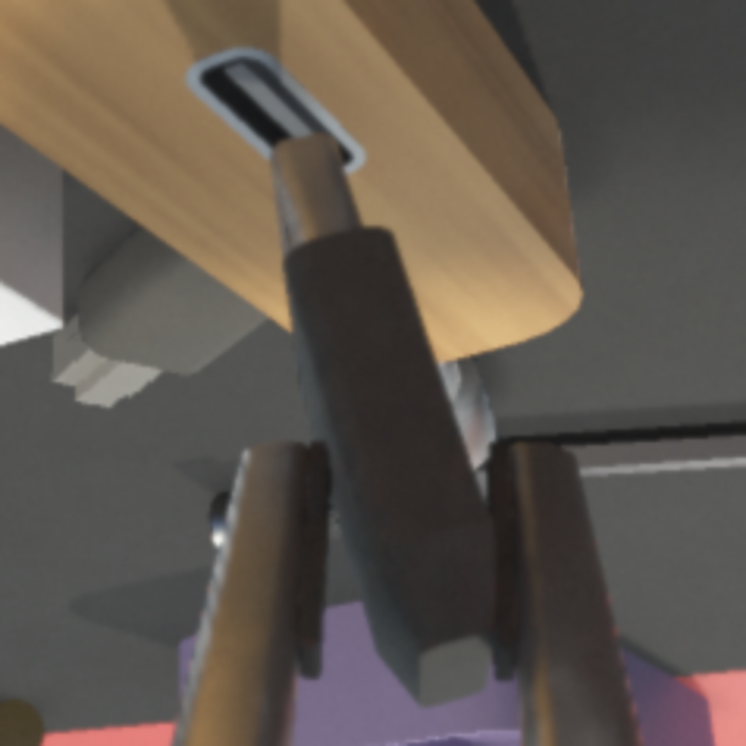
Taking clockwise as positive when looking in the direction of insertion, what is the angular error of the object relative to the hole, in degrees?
26°

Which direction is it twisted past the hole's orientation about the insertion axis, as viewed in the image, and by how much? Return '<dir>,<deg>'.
clockwise,26

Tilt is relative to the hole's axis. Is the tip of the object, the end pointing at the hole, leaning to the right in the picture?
No

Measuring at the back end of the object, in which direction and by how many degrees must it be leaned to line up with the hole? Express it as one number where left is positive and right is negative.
+11°

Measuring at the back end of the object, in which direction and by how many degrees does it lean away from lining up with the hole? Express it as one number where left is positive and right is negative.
-11°

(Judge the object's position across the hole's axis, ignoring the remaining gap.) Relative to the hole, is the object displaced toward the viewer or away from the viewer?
Away from the viewer

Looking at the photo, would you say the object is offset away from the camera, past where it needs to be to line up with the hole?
Yes

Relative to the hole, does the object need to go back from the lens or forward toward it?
Forward toward the lens, 0.8 mm.

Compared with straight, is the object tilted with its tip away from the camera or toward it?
It's tilted with its tip away from the camera.

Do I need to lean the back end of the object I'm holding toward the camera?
No.

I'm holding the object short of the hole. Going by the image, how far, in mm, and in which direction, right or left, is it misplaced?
1.8 mm, right
